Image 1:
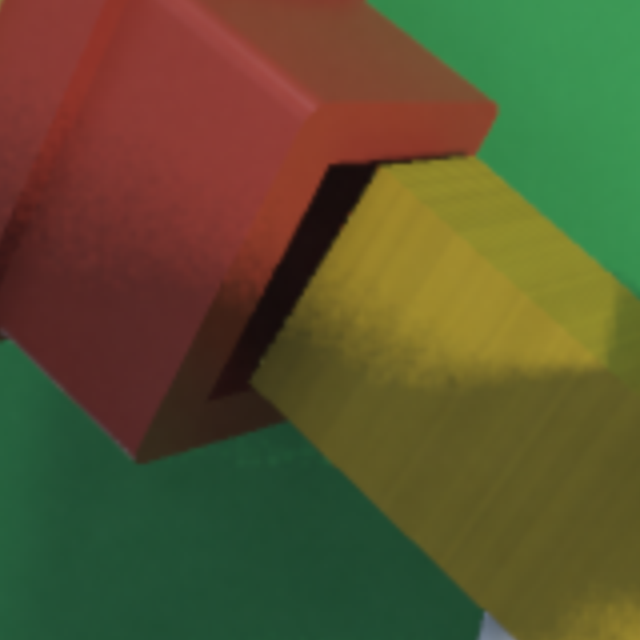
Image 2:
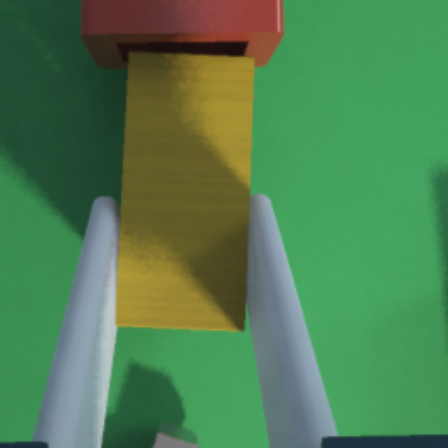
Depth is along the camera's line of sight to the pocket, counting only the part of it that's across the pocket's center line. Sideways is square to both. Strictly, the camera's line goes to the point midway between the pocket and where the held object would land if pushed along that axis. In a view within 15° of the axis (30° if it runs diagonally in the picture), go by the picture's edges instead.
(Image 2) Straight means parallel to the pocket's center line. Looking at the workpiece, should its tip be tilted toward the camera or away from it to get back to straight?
away
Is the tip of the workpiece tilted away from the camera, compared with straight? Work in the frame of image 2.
No
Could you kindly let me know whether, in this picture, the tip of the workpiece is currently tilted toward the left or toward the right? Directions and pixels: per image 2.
The tip is tilted toward the right.
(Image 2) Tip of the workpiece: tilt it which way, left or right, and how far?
3° to the left
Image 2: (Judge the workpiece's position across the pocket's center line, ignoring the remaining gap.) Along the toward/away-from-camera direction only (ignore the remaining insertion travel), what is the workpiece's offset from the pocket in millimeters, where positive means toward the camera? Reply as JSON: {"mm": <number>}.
{"mm": -2.5}
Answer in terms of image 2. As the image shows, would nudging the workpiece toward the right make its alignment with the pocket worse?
Yes
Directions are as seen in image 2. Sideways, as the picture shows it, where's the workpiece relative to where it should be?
Too far right
